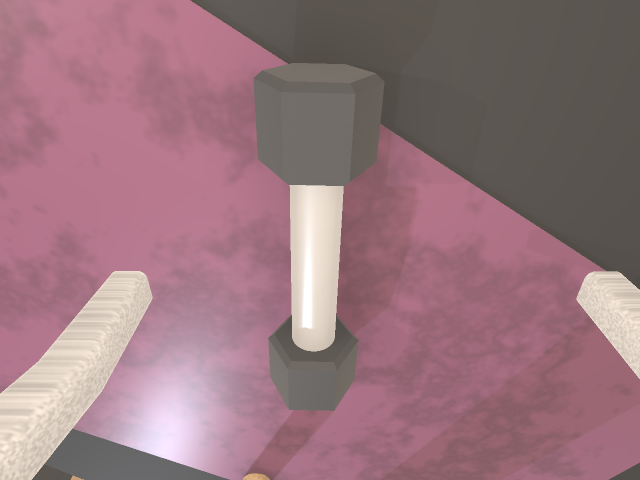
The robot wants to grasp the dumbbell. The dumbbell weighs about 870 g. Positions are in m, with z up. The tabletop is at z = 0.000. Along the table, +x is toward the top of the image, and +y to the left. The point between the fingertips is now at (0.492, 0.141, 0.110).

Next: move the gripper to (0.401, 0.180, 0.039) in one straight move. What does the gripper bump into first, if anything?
Nothing
